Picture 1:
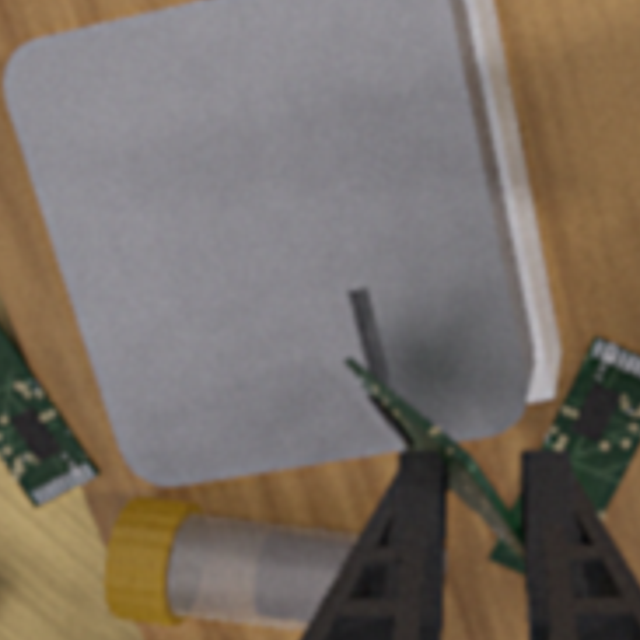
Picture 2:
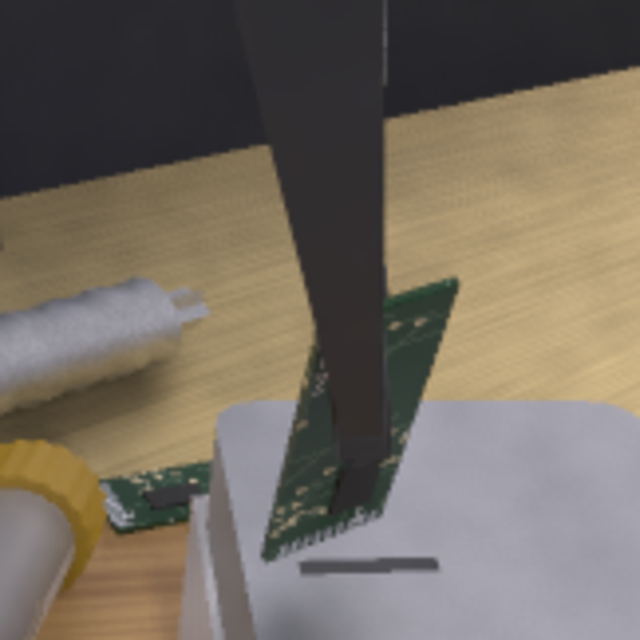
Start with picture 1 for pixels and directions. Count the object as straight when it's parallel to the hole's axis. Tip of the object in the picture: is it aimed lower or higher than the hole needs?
lower

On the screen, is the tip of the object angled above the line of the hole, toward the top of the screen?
No

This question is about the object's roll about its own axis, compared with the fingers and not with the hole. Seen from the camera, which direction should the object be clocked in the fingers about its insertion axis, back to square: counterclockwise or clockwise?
clockwise

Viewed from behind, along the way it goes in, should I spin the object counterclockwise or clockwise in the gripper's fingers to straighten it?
clockwise

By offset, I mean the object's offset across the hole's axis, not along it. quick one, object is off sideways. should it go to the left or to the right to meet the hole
to the left

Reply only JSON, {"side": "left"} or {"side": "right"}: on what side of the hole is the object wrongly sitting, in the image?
{"side": "right"}

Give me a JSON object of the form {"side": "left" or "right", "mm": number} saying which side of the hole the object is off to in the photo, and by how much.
{"side": "right", "mm": 2}

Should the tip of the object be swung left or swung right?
It should be swung right.

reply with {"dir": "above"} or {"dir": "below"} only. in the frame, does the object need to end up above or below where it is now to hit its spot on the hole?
{"dir": "above"}

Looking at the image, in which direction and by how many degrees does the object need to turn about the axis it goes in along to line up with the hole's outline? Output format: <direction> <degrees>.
clockwise 21

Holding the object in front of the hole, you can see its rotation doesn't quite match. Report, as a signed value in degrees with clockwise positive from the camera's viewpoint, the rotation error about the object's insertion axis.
-21 degrees
